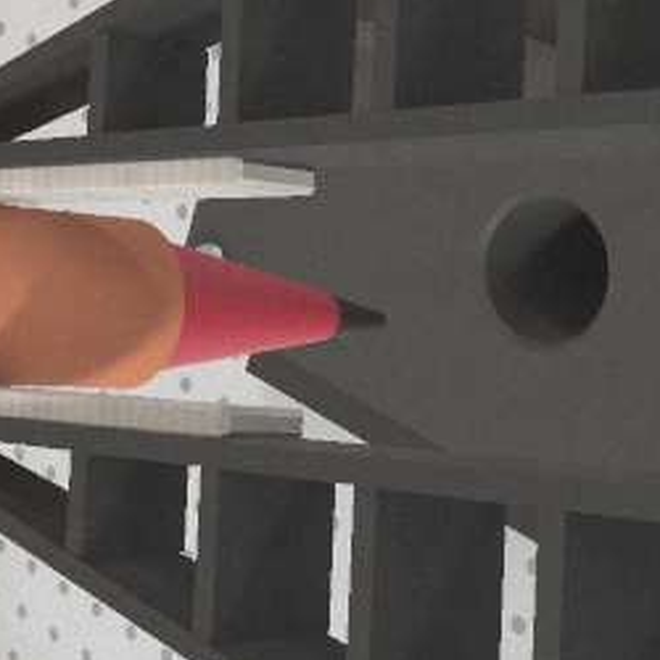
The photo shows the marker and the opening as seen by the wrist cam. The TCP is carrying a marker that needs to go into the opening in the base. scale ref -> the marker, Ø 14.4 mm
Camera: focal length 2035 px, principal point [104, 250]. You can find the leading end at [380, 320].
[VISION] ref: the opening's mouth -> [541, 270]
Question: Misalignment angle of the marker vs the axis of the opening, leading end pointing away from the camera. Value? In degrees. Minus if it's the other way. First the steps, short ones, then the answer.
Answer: If it were straight, the marker would be seen about 40° from end-on
It's seen about 42° from end-on
Its back end leans 42 - 40 = 2° further from the camera, so its leading end points nearer to the camera
=> -2
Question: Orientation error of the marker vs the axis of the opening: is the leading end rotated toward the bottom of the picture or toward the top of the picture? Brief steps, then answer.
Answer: Leading end at [380, 320]
30 mm back along its center line: [142, 304]
If it were straight, that would be at [151, 335]
The difference has a component of 31.3 px toward the top of the picture
At about 11.87 px/mm, that's 31.3 / 11.87 = 2.6 mm
Its back end leans asin(2.6 / 30) = 5° that way, so its leading end points toward the bottom of the picture
=> down
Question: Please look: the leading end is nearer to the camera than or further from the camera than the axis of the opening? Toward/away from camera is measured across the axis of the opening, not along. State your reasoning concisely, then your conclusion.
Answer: Leading end at [380, 320], opening at [541, 270]
Gap along the axis ≈ 19.9 mm
Pushed straight in, it lands at [507, 312]
Its miss has a component of 36.1 px further from the camera
Scale that way ≈ 8.3 px/mm
Offset = 36.1 / 8.3 = 4.3 mm
=> further
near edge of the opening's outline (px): [604, 266]
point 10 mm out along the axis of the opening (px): [479, 273]
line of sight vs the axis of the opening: 35°
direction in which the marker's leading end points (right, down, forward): [0.76, 0.07, 0.65]
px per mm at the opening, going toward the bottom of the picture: 10.1
